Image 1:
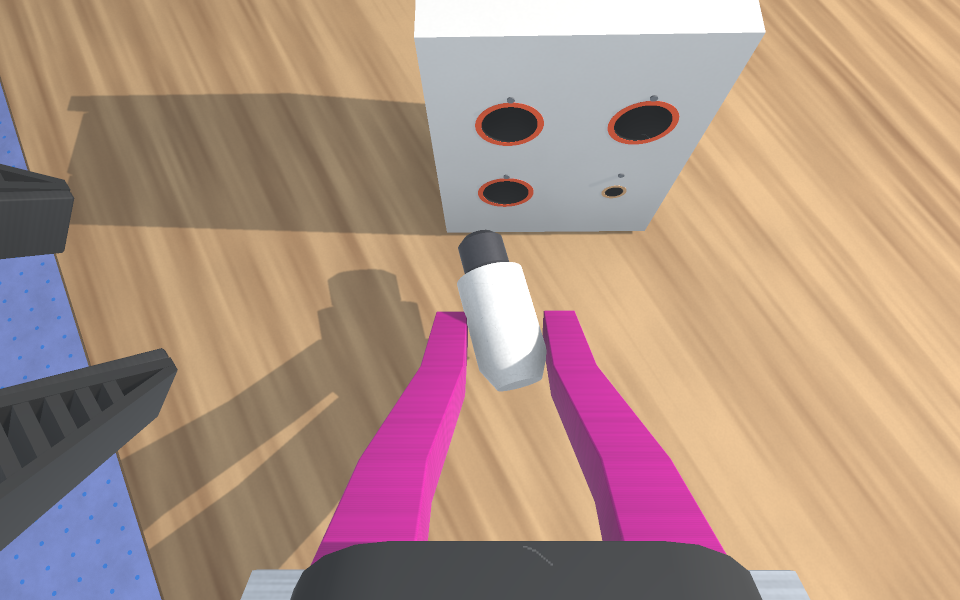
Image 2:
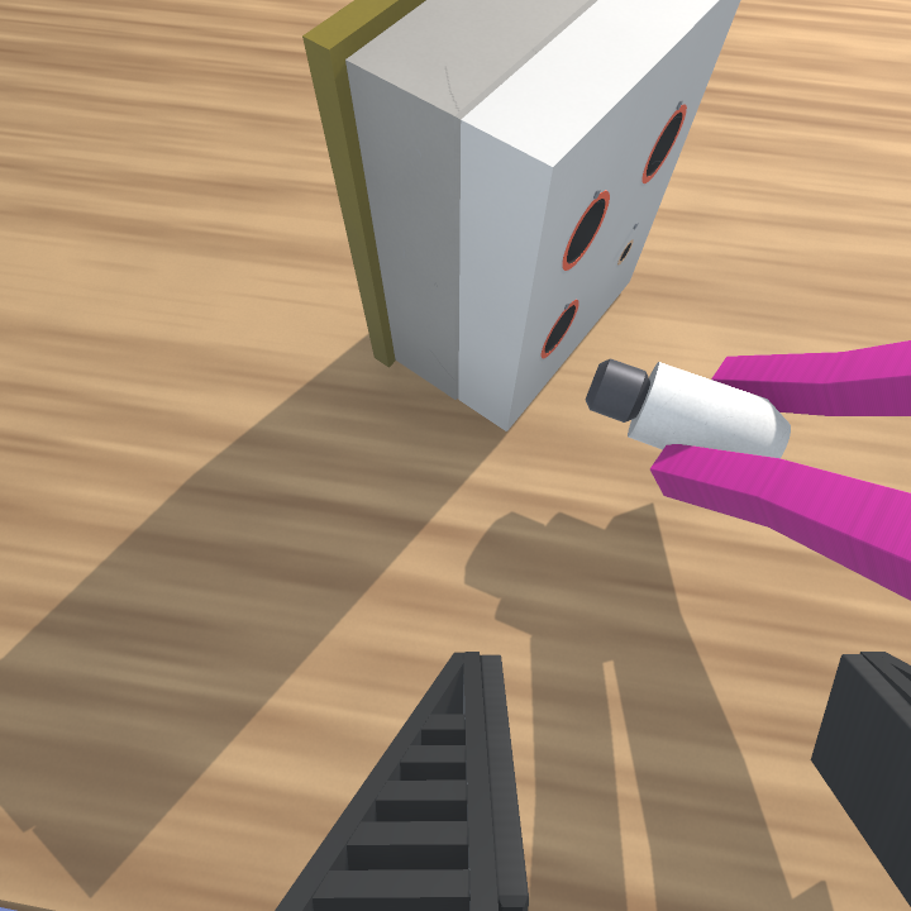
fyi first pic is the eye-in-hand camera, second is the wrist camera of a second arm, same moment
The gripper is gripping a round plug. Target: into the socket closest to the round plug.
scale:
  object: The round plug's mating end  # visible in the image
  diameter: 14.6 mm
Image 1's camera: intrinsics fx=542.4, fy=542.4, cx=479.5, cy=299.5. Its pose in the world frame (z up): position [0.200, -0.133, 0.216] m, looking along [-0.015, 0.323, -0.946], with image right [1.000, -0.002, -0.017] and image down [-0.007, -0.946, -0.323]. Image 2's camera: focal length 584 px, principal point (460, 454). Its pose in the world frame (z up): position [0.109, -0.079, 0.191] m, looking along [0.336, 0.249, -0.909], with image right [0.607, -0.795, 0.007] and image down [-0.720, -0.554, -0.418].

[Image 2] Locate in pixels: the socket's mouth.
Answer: (560, 329)
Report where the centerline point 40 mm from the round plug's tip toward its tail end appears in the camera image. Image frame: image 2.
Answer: (741, 434)
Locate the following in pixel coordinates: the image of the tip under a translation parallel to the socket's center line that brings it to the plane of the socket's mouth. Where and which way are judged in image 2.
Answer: (541, 350)
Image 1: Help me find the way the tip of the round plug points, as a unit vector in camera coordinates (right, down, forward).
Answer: [-0.25, -0.92, 0.32]
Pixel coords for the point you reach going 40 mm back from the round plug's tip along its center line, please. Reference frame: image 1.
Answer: (511, 355)
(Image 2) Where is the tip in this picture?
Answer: (592, 381)
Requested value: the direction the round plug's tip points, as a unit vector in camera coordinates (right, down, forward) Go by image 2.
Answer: [-0.92, -0.36, 0.16]
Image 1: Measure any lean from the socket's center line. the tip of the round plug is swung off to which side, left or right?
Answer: left
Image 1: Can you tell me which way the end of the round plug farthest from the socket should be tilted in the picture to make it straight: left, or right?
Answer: Left
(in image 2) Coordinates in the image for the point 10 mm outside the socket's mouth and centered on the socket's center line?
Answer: (590, 347)
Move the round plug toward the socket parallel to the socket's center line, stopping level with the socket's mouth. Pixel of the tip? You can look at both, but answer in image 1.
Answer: (478, 193)
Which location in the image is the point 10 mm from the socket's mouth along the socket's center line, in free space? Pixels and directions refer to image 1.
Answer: (506, 220)
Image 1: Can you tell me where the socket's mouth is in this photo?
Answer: (505, 193)
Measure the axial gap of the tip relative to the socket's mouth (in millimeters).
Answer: 16 mm
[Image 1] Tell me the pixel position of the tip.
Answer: (478, 237)
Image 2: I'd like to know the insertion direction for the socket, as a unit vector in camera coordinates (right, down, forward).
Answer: [-0.79, -0.55, 0.25]
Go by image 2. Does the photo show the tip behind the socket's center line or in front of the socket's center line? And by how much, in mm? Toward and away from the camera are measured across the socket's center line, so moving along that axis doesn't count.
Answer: in front, 5 mm
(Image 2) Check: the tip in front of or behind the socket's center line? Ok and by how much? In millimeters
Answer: in front, 5 mm
